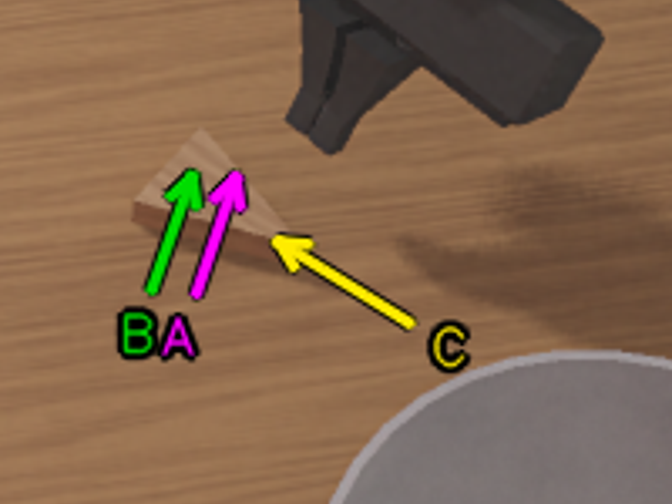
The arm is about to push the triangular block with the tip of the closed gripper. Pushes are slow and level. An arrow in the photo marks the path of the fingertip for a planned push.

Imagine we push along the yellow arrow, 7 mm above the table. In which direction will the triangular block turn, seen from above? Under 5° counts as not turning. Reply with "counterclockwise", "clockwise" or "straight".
straight
